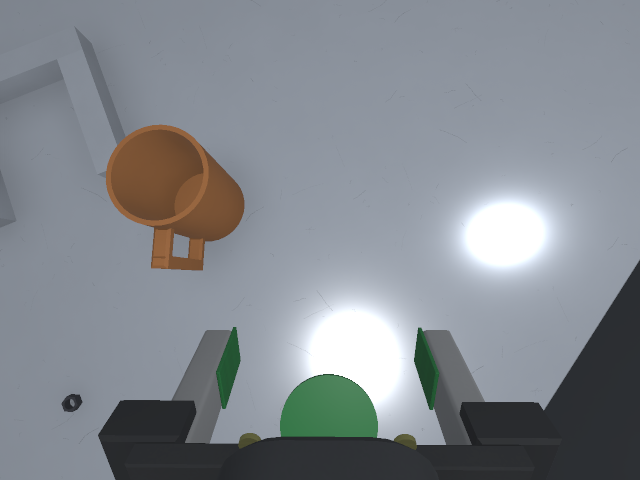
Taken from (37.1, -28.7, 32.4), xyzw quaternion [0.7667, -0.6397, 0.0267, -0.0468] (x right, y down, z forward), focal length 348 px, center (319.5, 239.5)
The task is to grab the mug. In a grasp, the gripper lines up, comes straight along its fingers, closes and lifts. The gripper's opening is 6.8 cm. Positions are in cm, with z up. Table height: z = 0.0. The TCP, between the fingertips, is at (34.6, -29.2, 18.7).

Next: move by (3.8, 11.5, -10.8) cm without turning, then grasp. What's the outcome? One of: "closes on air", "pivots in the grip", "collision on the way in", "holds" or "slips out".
holds

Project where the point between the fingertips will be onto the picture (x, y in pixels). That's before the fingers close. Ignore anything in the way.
(178, 232)
